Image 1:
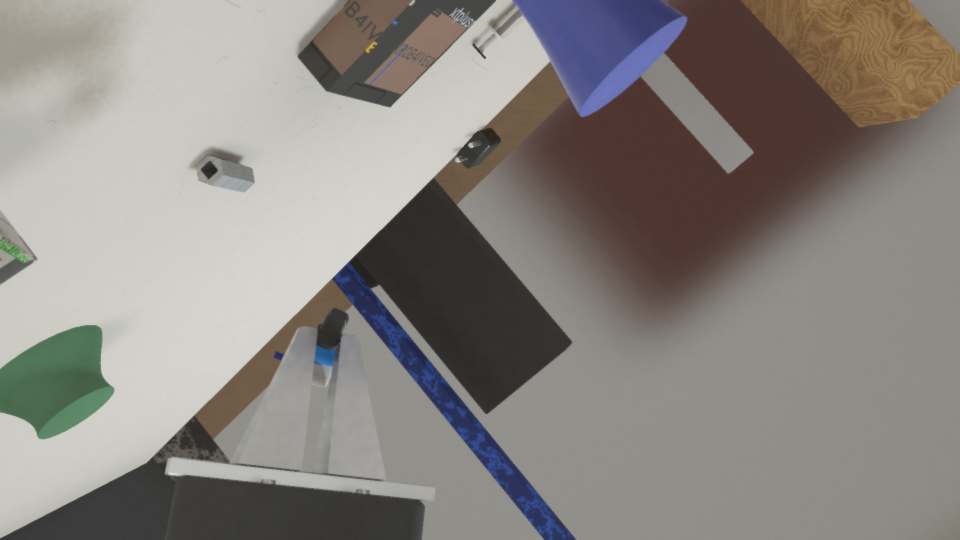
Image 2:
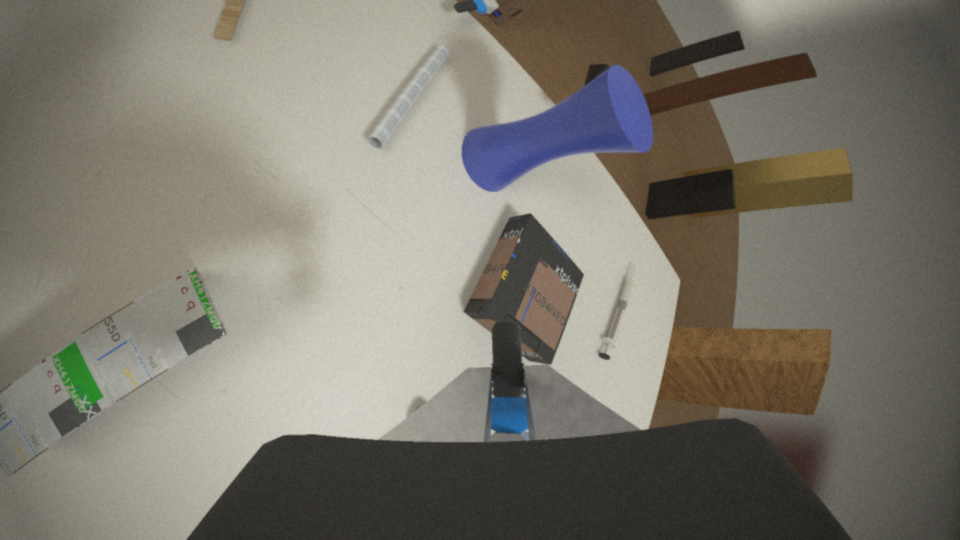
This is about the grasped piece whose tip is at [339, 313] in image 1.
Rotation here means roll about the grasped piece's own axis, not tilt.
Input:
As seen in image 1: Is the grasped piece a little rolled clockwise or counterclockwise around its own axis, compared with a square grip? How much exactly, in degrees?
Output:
17° clockwise
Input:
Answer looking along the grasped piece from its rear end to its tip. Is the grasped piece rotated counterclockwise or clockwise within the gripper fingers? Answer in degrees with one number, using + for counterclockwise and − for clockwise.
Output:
+17
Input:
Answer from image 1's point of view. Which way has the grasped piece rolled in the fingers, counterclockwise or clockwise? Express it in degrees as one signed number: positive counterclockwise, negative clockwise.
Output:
-17
